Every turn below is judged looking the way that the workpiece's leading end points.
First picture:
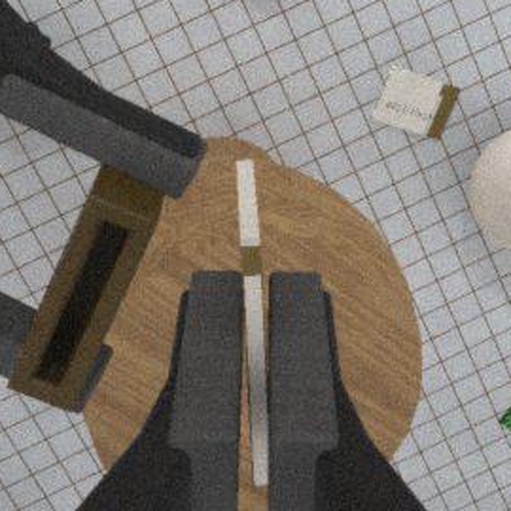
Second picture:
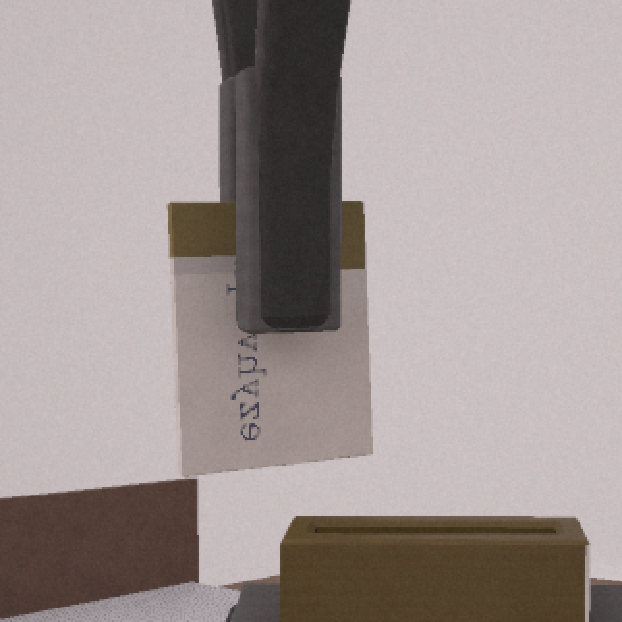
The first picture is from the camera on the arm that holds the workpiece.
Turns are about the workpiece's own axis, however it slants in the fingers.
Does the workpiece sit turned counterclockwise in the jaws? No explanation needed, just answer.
yes
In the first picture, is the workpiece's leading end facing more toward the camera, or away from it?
away
